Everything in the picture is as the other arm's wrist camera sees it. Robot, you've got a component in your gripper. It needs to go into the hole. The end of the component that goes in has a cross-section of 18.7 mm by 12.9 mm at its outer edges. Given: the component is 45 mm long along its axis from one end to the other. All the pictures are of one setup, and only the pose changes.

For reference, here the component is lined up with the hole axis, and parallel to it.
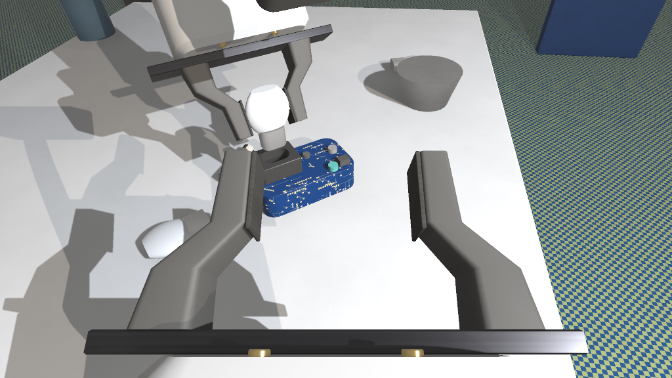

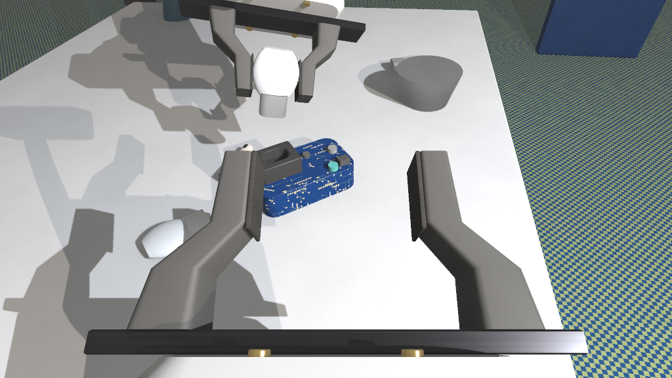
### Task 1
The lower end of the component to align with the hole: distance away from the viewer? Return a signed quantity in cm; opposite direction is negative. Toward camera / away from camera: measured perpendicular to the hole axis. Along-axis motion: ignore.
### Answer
-0.50
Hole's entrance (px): (275, 155)
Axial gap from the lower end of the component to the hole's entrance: 3.19 cm

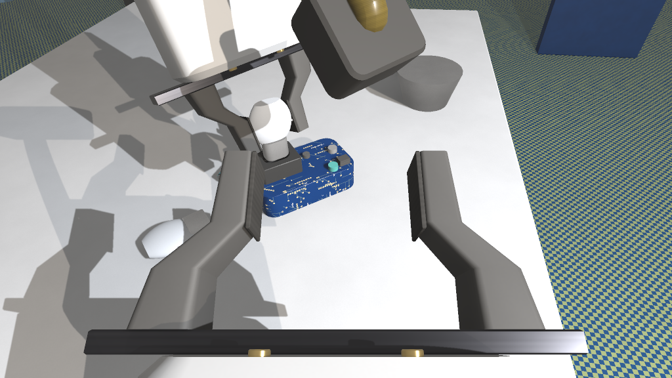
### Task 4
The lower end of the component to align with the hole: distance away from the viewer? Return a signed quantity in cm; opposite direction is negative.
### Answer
-0.02
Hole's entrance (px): (275, 155)
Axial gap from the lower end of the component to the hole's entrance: 0.02 cm

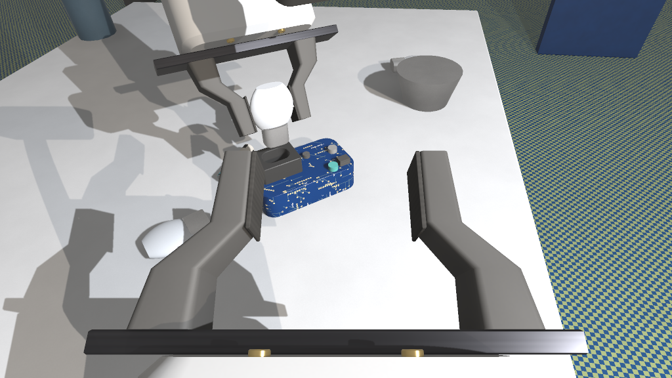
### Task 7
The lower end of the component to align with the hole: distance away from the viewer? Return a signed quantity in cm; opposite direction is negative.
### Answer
-0.19
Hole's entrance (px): (275, 155)
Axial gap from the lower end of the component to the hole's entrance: 1.07 cm

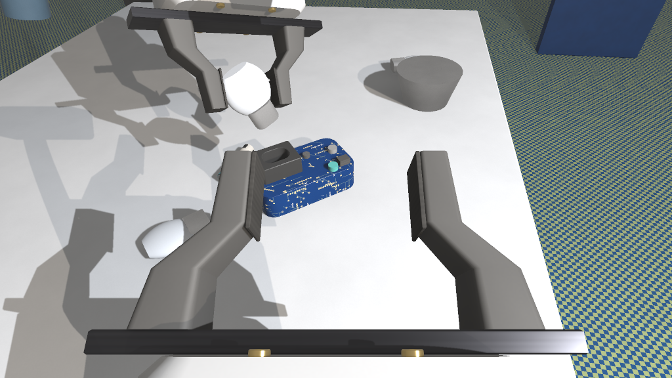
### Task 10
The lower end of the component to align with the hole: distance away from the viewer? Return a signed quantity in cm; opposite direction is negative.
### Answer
-0.55
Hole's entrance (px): (275, 155)
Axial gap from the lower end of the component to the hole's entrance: 2.76 cm

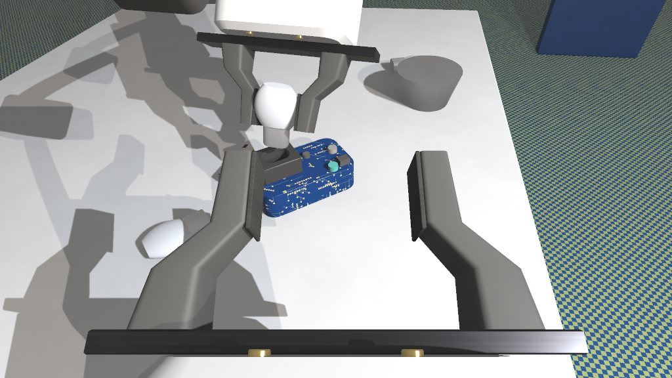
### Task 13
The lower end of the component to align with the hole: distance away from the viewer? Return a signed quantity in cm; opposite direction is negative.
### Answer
0.12
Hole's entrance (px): (275, 155)
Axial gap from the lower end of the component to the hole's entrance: 1.15 cm

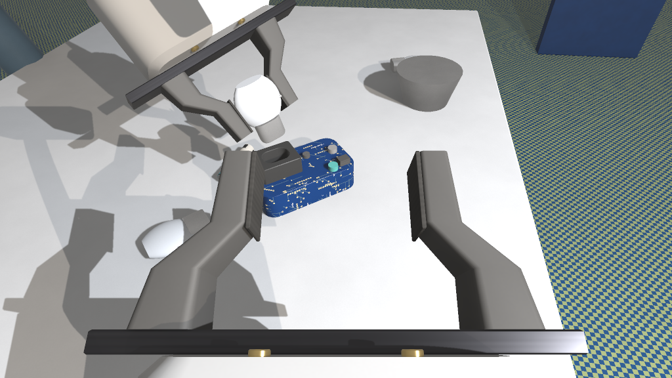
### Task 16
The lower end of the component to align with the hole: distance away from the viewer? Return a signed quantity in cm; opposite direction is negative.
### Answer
0.23
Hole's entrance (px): (275, 155)
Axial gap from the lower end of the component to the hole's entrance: 1.98 cm

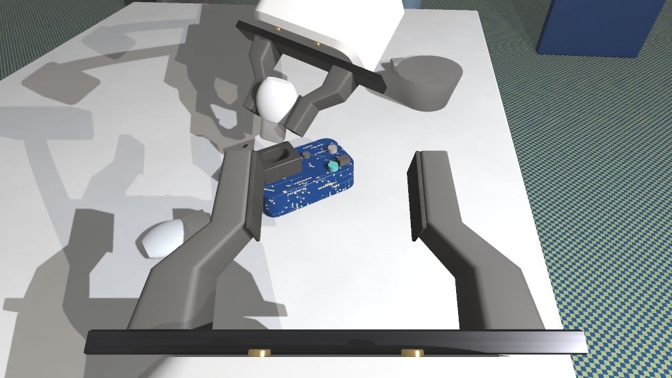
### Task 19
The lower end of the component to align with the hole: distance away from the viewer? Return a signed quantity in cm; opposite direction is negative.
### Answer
-0.99
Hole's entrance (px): (275, 155)
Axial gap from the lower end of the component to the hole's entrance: 0.90 cm
